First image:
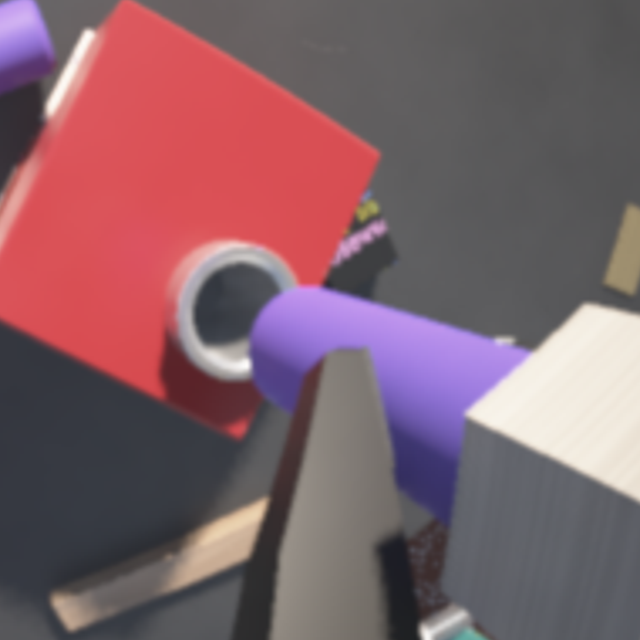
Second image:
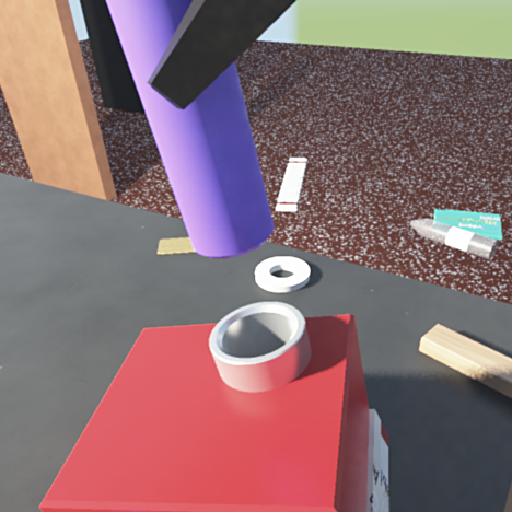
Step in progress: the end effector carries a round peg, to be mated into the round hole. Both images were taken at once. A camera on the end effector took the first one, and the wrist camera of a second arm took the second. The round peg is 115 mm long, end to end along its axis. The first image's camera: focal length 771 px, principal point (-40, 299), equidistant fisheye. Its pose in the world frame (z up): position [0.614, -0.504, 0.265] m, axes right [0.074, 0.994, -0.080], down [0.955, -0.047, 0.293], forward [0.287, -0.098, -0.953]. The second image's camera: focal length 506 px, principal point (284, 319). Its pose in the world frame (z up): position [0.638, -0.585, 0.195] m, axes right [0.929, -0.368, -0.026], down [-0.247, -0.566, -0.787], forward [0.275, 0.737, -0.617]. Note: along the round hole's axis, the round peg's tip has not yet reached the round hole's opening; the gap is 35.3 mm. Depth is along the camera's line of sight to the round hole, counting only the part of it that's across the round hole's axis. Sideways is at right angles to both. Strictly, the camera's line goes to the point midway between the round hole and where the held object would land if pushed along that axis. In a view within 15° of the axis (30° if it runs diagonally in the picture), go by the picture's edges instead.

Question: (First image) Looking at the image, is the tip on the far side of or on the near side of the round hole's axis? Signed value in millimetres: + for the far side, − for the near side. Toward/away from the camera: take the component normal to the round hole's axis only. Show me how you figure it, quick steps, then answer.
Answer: The first image: tip at (299, 346), round hole at (241, 313)
The second image: tip at (235, 240), round hole at (256, 330)
Let g be the gap along the axis, d the offset away from the first image's camera, and s the offset downward in the first image
s ≈ 1.5 mm
In the first image it looks 14.6 mm out along the axis: 0.39 g + 0.92 d - 0.01 s = 14.6
In the second image it looks 28.9 mm out along the axis: 0.81 g + 0.56 d - 0.18 s = 28.9
Solving: g = 35.4 mm, d = 0.9 mm
=> +0.9
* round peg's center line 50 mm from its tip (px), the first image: (427, 409)
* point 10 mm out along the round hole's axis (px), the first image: (256, 319)
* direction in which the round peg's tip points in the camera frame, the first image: [0.00, -0.14, 0.99]
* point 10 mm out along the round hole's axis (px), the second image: (249, 307)
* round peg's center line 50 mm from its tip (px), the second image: (184, 68)
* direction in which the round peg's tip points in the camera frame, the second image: [0.20, 0.79, 0.58]
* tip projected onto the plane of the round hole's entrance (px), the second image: (260, 327)
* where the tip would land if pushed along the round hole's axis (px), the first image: (243, 320)
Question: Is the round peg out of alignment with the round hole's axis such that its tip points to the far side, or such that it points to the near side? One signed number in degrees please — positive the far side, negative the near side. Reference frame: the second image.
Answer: 0
